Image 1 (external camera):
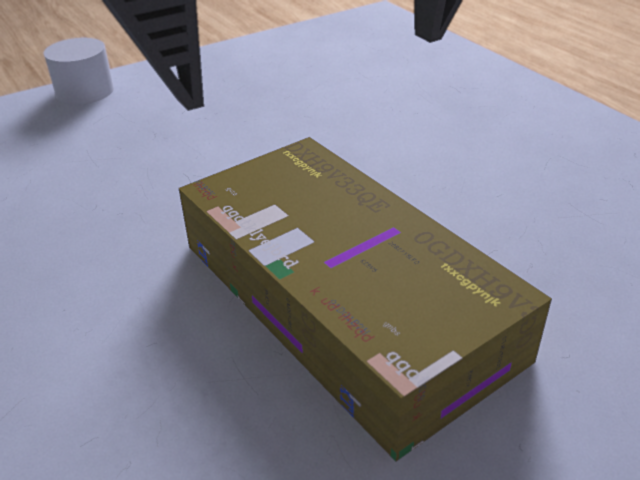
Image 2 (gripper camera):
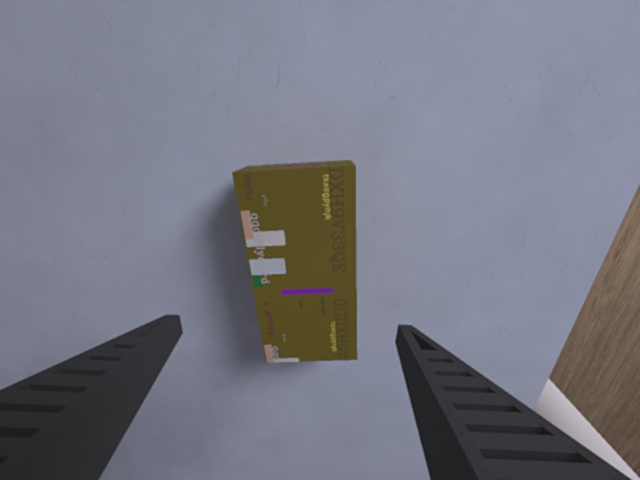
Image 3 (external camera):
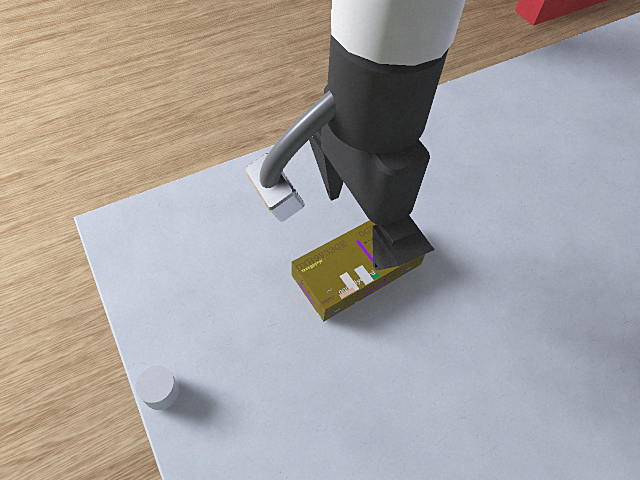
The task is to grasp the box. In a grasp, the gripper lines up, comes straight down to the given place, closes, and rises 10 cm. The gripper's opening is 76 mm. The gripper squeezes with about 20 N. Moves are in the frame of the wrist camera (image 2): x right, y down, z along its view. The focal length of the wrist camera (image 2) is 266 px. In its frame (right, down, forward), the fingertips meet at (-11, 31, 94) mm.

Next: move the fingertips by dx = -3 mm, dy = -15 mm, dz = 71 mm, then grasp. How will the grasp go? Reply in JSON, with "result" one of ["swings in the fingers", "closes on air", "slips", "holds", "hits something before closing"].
{"result": "holds"}

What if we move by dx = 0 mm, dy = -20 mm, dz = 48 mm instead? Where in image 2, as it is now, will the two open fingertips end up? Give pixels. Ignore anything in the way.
(228, 258) and (370, 264)

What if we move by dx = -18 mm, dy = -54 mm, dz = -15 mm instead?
(93, 158) and (348, 168)

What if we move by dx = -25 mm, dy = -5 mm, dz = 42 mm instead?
(176, 288) and (324, 294)

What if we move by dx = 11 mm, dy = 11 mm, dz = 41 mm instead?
(244, 320) and (394, 326)
